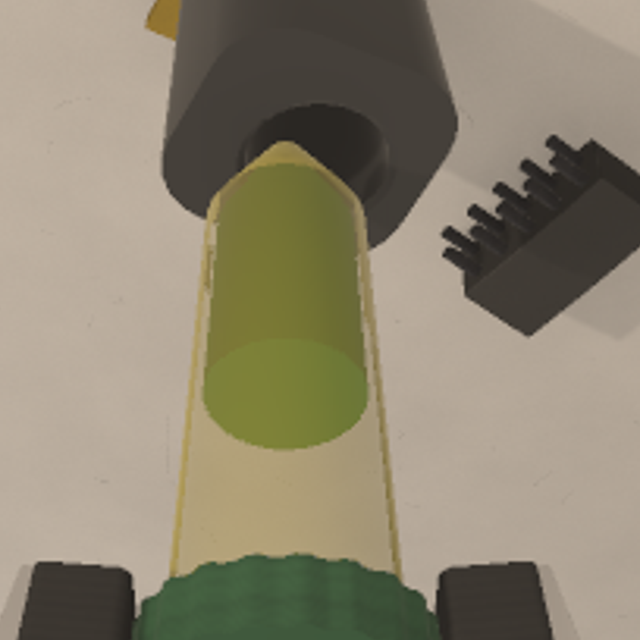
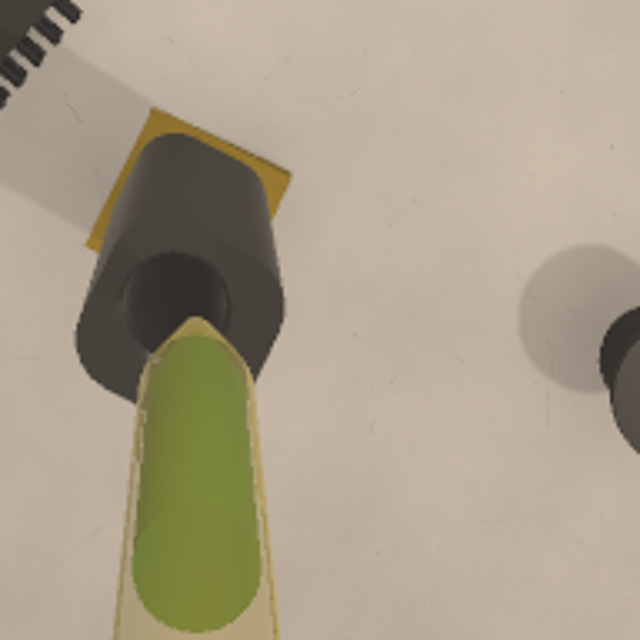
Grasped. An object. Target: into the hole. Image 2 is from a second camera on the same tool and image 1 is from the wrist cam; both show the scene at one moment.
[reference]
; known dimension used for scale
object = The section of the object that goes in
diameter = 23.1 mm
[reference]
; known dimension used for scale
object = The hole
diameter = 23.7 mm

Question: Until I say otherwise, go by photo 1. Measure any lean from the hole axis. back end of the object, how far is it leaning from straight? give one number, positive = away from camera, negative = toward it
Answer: -3°
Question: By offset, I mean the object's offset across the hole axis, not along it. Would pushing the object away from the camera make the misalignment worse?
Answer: No
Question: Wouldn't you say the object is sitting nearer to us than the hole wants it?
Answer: Yes
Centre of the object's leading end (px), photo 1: (285, 156)
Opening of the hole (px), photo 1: (317, 166)
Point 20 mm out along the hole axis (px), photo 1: (323, 239)
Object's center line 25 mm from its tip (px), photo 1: (285, 243)
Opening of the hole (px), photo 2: (174, 308)
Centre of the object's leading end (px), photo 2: (196, 329)
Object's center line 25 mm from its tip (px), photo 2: (196, 408)
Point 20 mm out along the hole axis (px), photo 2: (169, 360)
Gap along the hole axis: 2.0 mm
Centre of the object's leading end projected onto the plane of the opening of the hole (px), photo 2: (196, 324)
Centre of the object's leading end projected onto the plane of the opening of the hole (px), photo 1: (285, 149)
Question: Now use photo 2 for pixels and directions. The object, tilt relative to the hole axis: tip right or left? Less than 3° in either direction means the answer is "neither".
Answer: neither
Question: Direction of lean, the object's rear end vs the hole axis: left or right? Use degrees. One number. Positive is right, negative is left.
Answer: 1
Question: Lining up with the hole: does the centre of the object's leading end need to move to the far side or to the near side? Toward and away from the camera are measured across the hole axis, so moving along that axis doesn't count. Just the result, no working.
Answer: Near side
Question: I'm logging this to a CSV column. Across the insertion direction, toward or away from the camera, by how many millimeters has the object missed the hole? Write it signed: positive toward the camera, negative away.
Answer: -3.3
